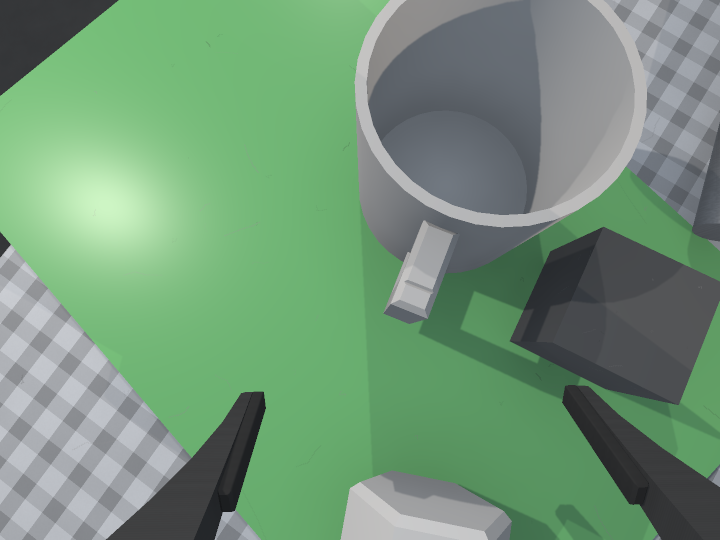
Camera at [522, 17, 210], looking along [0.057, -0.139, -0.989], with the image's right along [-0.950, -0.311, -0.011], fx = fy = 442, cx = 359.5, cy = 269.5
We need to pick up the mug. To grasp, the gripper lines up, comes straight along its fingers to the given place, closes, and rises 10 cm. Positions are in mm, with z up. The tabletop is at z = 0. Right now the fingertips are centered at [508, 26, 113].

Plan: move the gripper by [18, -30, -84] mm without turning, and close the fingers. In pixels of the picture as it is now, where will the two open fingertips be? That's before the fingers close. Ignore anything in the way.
[295, 285] and [448, 282]

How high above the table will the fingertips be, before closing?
29 mm

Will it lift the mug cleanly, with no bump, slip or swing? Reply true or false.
true
